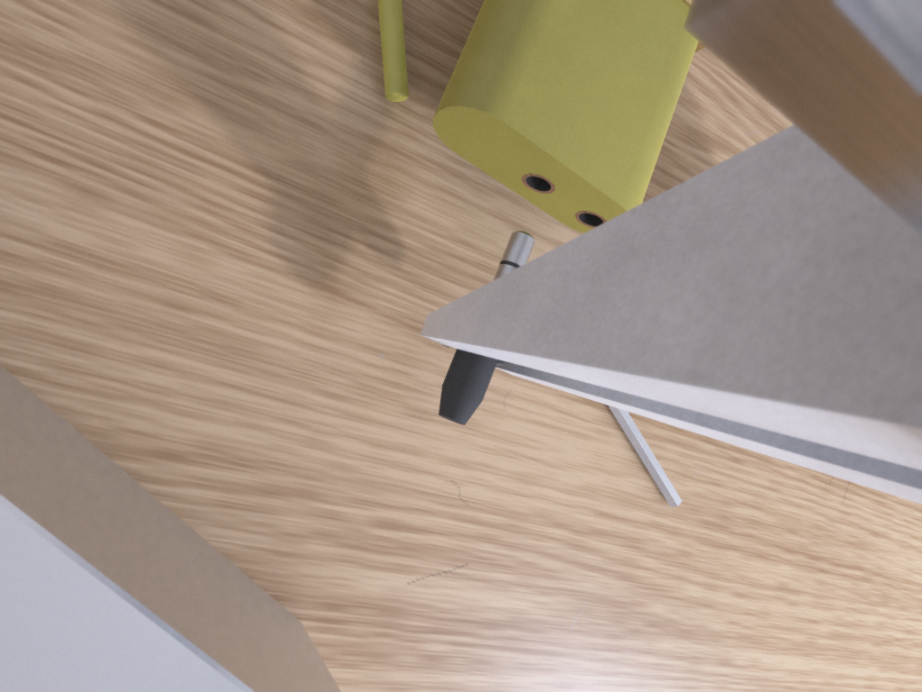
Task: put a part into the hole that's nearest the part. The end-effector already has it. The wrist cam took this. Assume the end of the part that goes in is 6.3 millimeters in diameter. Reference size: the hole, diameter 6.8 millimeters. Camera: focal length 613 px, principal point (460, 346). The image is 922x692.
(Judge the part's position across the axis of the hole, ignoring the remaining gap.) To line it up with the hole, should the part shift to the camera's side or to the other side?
the camera's side
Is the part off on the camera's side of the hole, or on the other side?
the other side
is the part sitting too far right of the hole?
yes
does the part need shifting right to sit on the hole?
no
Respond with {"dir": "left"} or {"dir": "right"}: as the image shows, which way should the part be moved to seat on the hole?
{"dir": "left"}
